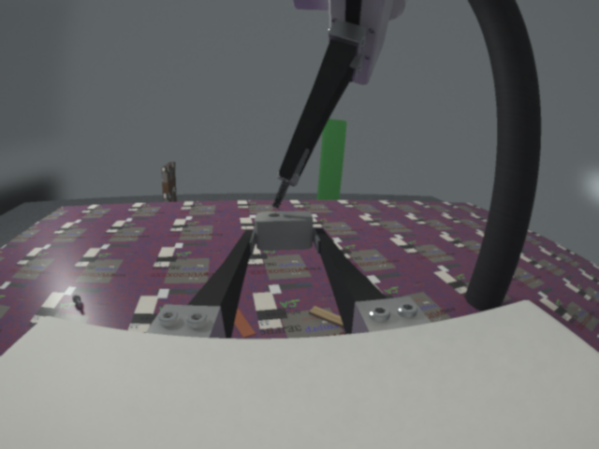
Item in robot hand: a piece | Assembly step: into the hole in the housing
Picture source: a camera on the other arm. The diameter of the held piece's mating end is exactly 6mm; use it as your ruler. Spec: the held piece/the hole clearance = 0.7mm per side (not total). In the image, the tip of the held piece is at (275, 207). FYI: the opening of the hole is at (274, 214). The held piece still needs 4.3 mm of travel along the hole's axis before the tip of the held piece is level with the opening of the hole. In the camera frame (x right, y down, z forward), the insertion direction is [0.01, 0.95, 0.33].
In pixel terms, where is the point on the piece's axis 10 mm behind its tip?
(281, 193)

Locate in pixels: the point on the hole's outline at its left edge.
(268, 215)

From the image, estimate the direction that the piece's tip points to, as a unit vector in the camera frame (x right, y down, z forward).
[-0.39, 0.92, -0.01]

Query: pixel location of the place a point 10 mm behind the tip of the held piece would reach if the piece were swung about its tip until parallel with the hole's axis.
(274, 192)

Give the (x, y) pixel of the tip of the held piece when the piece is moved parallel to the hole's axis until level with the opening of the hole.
(275, 214)

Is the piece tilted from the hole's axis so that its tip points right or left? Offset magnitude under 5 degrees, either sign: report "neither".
Left

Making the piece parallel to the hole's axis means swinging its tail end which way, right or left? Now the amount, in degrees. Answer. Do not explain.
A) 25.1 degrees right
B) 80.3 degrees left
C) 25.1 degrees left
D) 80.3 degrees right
C

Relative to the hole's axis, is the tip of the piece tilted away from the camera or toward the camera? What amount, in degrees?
17.6 degrees toward

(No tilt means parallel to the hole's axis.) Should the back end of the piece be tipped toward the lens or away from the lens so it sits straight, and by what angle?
Toward the lens, 17.6°
